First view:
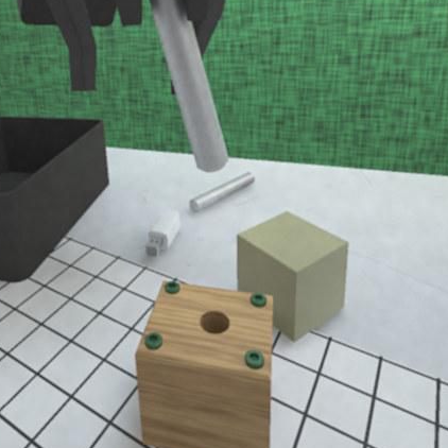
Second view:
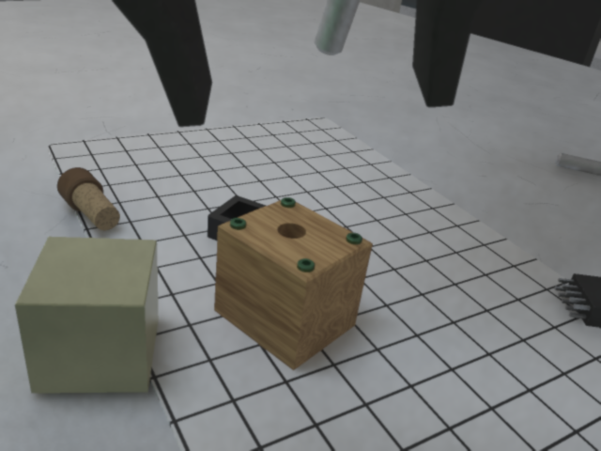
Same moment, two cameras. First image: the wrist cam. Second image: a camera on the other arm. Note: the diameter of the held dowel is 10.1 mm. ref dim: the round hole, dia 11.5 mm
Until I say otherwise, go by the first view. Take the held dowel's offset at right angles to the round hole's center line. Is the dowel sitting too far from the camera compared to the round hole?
No
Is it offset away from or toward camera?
Toward
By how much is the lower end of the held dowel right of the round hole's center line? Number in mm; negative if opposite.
1.1
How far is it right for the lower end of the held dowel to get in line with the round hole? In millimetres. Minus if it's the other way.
-1.1
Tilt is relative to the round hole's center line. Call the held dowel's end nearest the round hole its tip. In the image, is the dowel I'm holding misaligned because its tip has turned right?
Yes
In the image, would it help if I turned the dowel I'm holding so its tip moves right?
No
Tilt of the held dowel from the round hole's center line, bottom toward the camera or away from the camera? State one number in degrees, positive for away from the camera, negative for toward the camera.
-2
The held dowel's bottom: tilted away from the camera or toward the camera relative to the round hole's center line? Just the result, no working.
Toward
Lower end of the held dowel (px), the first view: (214, 167)
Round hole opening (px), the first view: (214, 322)
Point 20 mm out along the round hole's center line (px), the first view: (213, 277)
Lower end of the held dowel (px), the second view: (326, 50)
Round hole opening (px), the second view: (291, 230)
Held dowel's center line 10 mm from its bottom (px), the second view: (336, 22)
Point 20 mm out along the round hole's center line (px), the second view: (297, 185)
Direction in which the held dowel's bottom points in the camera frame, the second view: [-0.28, 0.73, 0.62]
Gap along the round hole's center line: 67.9 mm
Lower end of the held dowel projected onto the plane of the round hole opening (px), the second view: (303, 219)
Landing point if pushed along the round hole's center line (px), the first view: (218, 344)
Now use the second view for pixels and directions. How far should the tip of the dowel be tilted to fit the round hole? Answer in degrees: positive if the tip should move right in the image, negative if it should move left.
+10°
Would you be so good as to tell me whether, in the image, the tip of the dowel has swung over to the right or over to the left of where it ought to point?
It has swung 10° over to the left.
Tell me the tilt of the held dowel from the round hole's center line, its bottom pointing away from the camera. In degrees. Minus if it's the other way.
9
